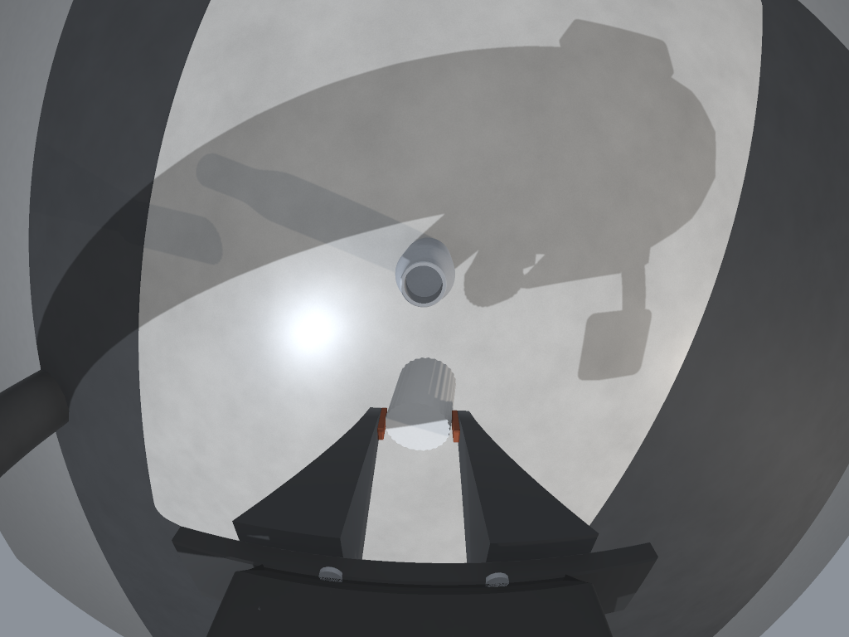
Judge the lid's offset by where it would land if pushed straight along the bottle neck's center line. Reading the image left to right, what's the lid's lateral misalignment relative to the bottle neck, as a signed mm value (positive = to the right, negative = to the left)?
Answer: +5.6 mm
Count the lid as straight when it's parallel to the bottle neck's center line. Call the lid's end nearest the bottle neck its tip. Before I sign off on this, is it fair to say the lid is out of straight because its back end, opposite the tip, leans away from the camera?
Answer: Yes
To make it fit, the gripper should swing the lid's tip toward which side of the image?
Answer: Left
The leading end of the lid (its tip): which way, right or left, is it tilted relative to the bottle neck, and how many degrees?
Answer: Right, 5°
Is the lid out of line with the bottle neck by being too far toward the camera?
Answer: No
